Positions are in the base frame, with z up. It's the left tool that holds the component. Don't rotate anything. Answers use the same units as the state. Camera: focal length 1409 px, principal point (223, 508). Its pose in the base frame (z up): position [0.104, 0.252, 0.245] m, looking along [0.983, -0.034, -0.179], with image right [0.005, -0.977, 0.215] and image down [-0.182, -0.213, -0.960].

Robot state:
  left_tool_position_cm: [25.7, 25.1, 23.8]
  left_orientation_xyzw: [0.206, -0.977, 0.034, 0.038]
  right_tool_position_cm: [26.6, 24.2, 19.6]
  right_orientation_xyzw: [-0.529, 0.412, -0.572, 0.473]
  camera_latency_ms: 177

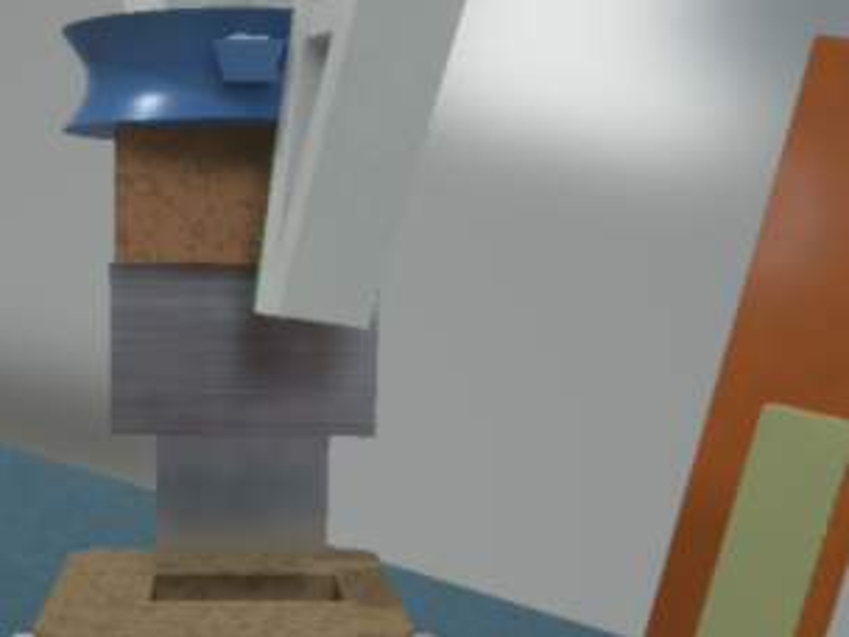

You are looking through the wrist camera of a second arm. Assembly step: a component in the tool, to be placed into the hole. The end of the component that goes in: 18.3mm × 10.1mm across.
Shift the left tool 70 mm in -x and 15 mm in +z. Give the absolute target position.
[18.7, 25.1, 25.3]
